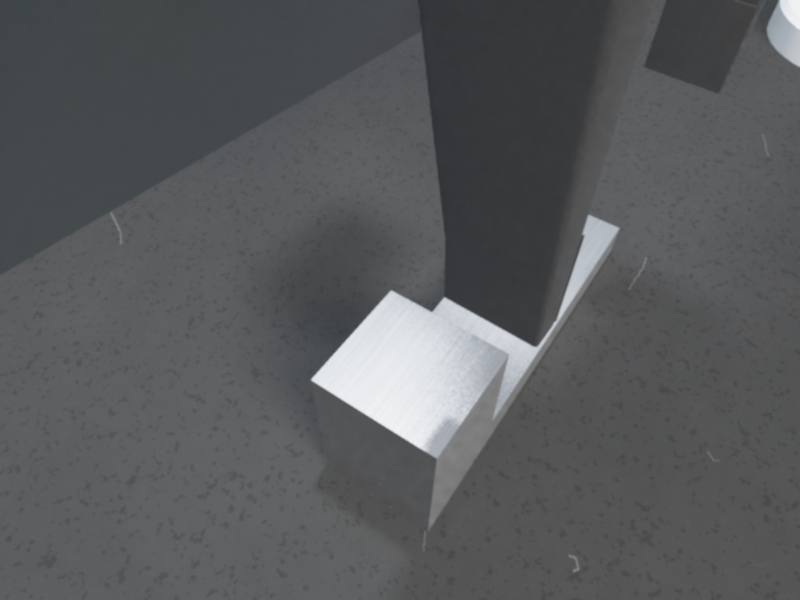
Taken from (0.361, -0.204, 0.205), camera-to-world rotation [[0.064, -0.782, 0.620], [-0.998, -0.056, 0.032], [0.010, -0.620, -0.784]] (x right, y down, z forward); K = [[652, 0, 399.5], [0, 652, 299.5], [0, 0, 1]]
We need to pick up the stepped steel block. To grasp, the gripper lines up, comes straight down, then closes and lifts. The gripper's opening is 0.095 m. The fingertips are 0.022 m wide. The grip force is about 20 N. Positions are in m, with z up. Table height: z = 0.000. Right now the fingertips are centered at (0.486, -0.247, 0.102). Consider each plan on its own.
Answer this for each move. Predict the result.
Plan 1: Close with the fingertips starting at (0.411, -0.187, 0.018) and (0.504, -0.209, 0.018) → It swings in the fingers, since they grip too far from its center of mass.
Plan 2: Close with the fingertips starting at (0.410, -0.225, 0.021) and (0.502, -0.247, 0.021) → It slips out as the fingers close.
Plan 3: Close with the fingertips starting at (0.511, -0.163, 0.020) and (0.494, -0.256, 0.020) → The fingers miss it, and close on air.
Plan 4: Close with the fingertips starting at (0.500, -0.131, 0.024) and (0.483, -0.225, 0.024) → A finger catches its edge, and pushes it aside.
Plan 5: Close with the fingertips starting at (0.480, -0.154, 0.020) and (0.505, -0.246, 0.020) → It slips out as the fingers close.
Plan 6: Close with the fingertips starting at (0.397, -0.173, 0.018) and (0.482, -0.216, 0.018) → It's held firmly, and lifts cleanly.
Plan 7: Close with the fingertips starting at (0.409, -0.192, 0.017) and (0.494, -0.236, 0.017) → It's held firmly, and lifts cleanly.
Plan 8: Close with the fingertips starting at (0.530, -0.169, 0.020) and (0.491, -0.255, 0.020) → The fingers miss it, and close on air.
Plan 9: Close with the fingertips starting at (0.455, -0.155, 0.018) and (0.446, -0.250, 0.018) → It swings in the fingers, since they grip too far from its center of mass.
